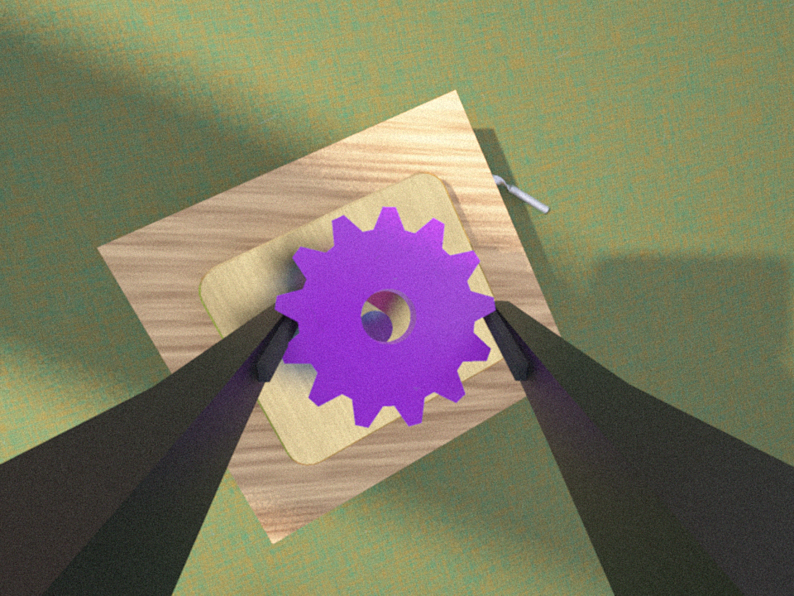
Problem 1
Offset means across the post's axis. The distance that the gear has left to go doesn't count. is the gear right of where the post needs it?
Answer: yes
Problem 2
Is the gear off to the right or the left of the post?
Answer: It's off to the right.
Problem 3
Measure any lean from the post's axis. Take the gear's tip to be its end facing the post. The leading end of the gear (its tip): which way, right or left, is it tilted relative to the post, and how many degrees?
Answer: Right, 4°
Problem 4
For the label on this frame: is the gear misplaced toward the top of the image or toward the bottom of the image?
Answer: Top
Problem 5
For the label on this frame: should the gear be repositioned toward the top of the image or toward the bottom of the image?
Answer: Bottom
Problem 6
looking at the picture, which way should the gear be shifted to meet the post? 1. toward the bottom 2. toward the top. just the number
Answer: 1
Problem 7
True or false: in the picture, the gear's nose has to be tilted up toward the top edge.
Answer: True
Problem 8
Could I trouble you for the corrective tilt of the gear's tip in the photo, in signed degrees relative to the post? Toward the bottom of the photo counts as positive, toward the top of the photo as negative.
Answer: -6°
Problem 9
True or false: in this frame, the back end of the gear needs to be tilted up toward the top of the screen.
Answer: False
